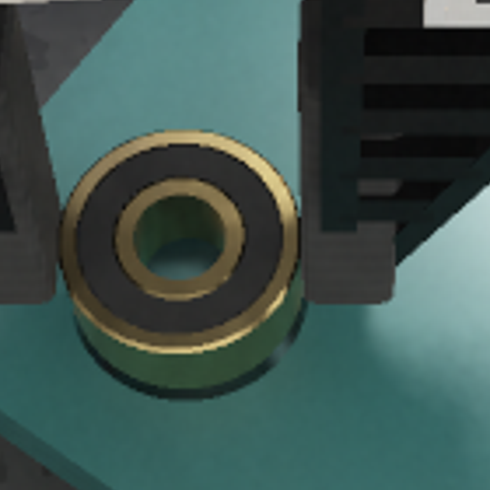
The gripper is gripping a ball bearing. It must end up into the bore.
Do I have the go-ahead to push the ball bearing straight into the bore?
Yes. It's lined up and straight, so guide it straight in.
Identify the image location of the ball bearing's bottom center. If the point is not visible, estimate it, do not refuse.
(187, 278)
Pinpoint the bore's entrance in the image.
(189, 286)
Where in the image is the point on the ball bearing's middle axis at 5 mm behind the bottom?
(182, 253)
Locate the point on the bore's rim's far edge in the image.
(168, 180)
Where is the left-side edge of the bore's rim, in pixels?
(70, 310)
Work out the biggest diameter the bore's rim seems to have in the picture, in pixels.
241 px
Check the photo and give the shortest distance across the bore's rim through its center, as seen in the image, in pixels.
221 px
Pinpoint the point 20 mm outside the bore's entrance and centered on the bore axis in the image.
(167, 176)
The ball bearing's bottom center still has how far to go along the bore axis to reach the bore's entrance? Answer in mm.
1.8 mm
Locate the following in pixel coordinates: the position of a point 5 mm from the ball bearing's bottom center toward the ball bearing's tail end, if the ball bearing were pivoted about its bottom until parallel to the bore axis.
(182, 253)
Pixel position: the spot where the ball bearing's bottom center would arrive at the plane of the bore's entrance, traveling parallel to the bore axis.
(189, 287)
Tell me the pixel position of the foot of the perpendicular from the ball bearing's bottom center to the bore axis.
(187, 277)
